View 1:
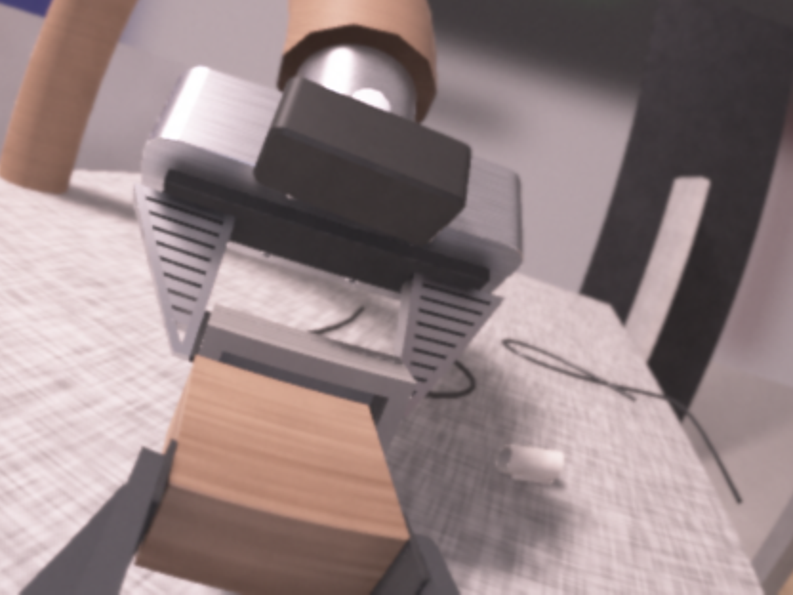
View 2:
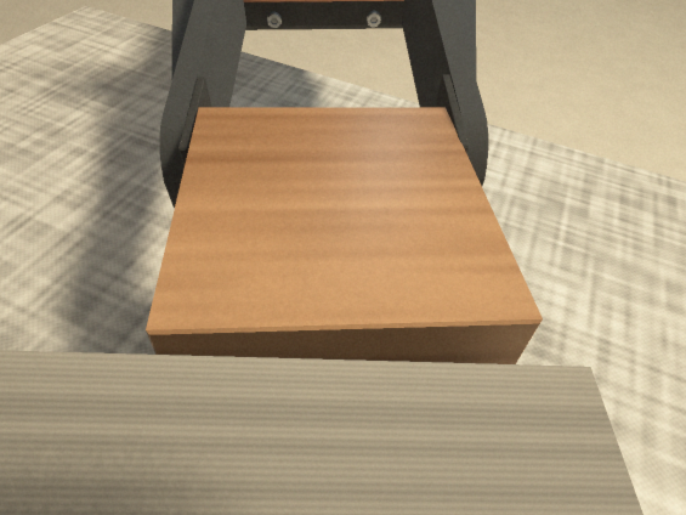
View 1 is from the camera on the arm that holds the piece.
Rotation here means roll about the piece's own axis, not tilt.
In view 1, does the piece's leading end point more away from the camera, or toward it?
away
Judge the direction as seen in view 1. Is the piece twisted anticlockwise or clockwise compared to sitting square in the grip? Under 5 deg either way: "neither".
neither
